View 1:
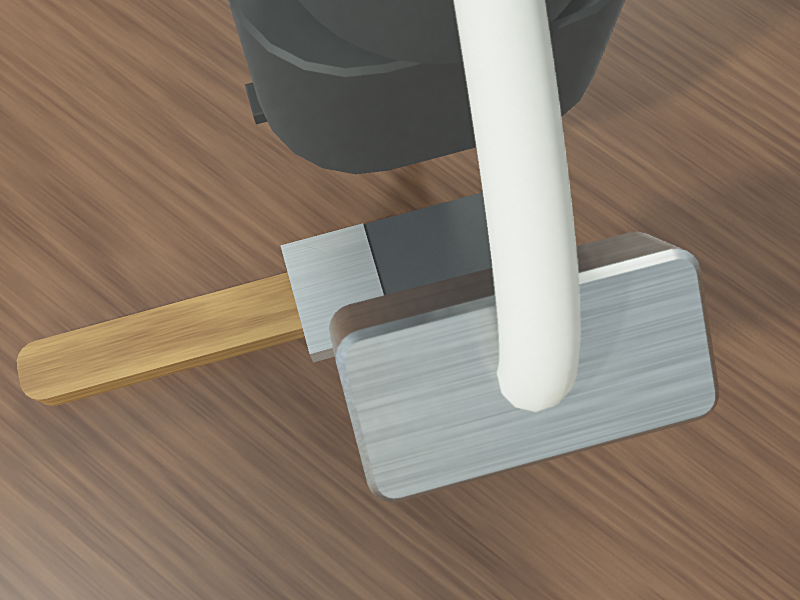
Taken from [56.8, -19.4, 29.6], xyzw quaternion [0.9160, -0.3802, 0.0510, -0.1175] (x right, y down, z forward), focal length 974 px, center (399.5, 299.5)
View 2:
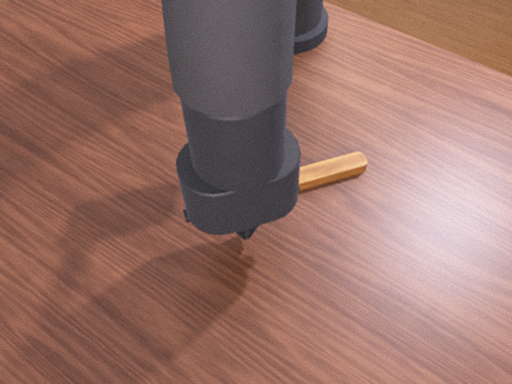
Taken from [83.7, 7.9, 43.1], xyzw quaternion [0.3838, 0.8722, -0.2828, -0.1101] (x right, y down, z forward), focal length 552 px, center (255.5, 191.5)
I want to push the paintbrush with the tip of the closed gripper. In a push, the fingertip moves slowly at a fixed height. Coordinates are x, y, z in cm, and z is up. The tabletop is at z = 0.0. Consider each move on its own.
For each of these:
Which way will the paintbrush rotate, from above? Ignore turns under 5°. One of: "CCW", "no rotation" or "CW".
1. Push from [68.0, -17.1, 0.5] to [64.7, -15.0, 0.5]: no rotation
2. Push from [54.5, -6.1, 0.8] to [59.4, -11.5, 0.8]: CCW
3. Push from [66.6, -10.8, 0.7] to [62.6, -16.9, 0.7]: CW
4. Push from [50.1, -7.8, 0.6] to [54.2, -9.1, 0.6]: no rotation
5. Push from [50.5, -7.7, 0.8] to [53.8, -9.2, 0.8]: no rotation
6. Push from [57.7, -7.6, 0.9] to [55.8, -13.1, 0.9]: CCW
